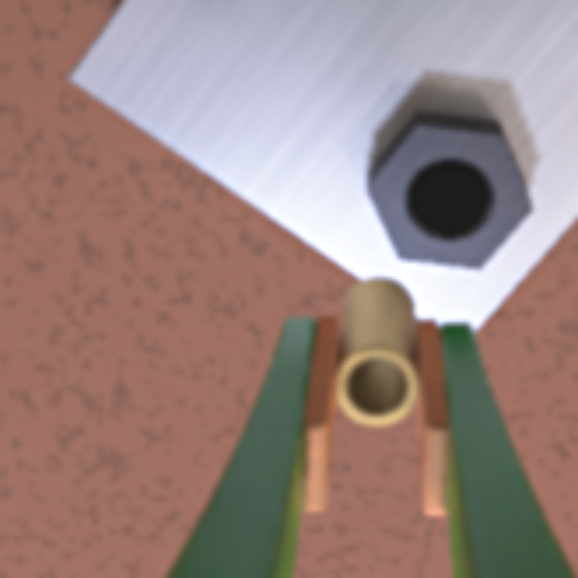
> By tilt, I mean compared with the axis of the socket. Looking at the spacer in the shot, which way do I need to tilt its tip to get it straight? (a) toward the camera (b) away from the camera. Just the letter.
a
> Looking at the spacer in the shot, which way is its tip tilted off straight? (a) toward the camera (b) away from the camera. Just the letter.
b
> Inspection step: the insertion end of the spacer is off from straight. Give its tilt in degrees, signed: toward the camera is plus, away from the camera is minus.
-7.8°
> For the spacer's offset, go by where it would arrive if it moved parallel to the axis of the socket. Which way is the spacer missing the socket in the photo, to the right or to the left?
It's missing it to the left.
